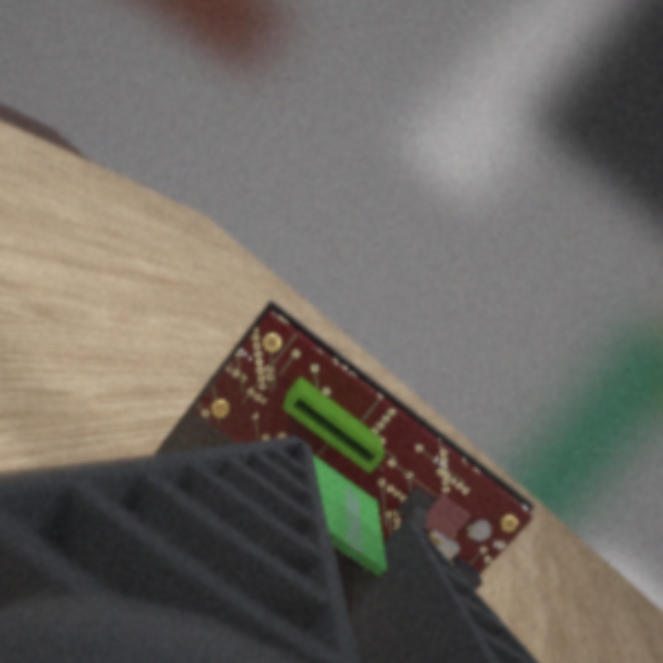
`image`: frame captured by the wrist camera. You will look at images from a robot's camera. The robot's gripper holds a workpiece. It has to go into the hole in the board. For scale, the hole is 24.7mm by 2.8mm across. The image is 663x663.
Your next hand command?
Move the workpiece 4.3 mm toward the viewer. Then slide it straight in.
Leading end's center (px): [332, 474]
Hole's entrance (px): [334, 432]
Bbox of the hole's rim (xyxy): [291, 398, 376, 464]
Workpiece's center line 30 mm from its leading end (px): [332, 533]
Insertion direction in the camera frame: [0.00, -0.20, 0.98]
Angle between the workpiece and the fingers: 0.1°
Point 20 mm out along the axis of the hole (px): [334, 459]
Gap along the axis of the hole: 18.0 mm
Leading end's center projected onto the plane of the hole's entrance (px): [332, 448]
